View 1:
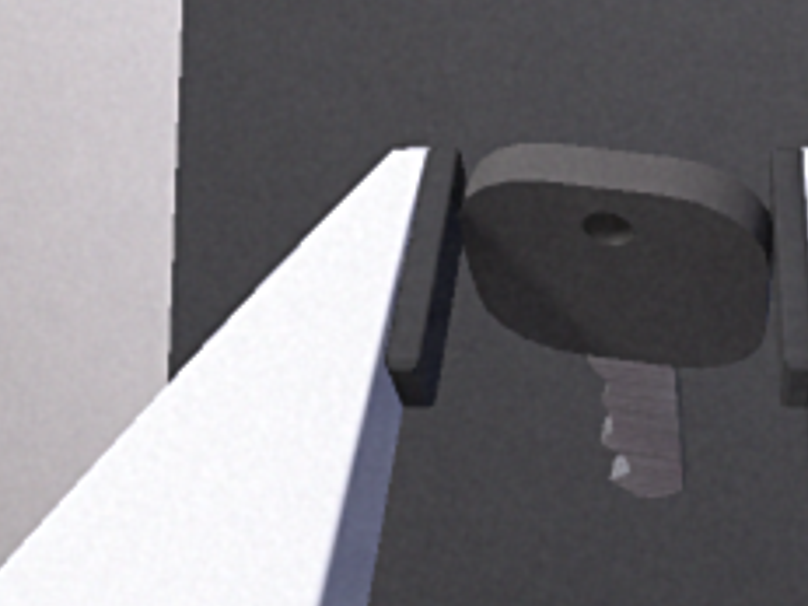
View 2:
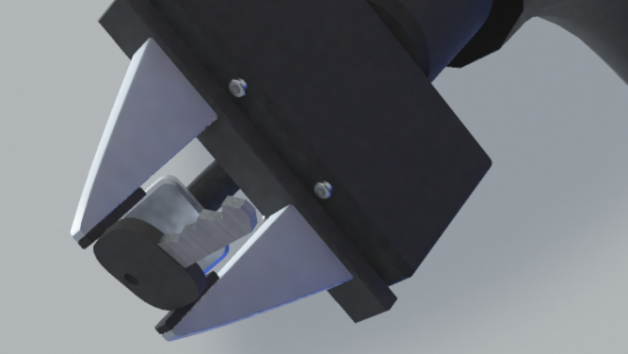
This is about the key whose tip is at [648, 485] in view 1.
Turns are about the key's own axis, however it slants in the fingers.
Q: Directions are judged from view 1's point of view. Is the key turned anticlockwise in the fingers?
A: no
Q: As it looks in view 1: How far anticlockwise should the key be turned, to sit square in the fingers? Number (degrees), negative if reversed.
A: 9
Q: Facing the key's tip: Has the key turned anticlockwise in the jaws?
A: yes
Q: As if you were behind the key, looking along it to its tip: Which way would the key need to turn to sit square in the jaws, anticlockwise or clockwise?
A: anticlockwise
